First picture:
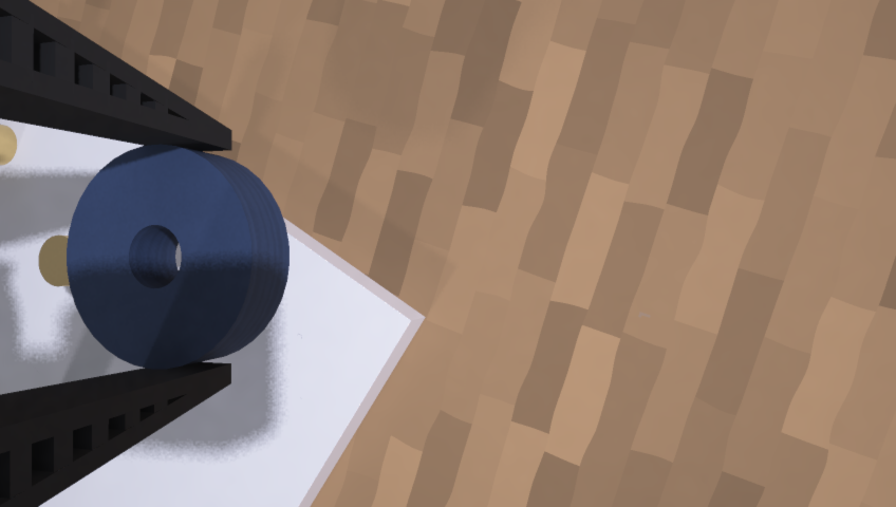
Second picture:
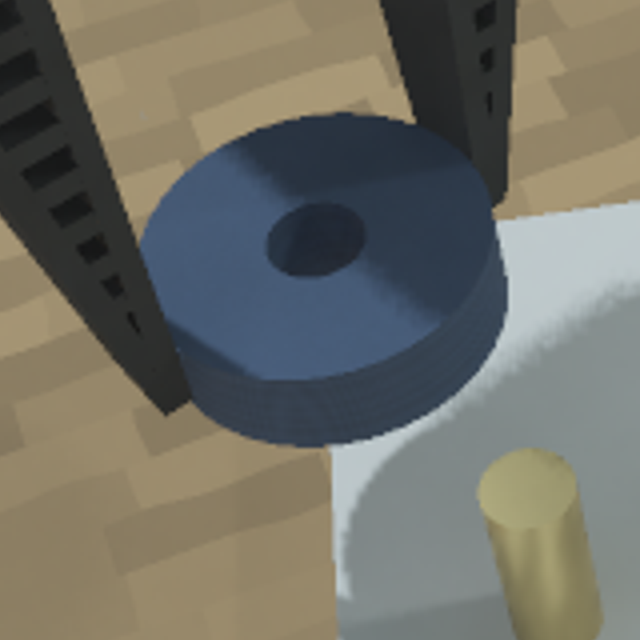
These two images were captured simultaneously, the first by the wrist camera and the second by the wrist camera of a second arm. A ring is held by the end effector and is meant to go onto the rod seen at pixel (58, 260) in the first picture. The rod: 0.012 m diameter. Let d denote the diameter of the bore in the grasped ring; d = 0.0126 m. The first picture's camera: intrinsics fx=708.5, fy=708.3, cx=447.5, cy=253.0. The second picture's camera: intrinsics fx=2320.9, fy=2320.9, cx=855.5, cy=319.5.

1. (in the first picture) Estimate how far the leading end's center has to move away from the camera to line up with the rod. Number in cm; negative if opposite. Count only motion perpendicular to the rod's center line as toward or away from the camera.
3.9
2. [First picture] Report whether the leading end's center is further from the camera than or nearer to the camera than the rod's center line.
nearer
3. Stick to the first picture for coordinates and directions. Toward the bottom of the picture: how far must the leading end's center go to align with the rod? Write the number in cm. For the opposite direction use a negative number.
0.1
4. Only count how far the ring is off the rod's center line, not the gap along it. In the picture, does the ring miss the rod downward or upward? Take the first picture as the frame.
It misses upward in the picture.
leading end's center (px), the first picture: (199,256)
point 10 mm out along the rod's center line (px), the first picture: (20,261)
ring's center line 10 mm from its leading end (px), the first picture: (168,256)
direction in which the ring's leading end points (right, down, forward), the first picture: [0.31, 0.01, 0.95]
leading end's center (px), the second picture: (338,310)
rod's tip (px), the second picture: (527,488)
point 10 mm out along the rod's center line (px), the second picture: (516,439)
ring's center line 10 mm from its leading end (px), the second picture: (322,260)
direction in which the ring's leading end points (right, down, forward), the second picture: [0.02, 0.63, 0.77]
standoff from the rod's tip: 0.0 cm
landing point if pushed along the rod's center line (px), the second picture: (338,311)
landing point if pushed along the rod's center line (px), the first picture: (200,256)
